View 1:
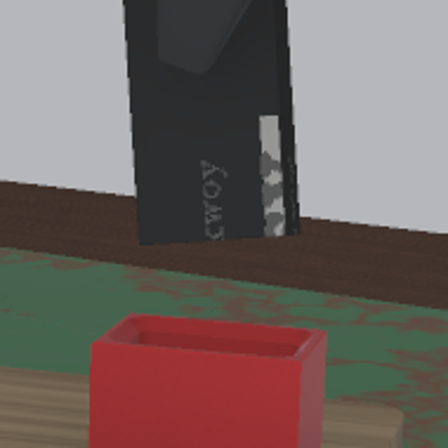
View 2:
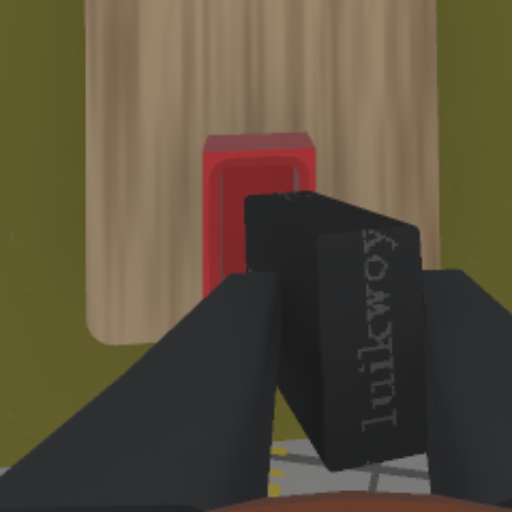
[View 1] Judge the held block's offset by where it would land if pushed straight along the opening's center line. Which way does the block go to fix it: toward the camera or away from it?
Toward the camera, 3.0 mm.
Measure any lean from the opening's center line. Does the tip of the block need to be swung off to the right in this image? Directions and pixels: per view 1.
No.
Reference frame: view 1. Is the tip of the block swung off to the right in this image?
Yes.
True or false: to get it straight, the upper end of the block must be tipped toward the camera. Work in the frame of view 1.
True
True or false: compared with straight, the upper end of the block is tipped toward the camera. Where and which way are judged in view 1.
False
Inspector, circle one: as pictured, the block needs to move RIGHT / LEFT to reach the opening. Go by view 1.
Left
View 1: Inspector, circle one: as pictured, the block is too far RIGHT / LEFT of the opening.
Right
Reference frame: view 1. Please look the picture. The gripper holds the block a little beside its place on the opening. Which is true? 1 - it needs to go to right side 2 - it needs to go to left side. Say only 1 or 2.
2
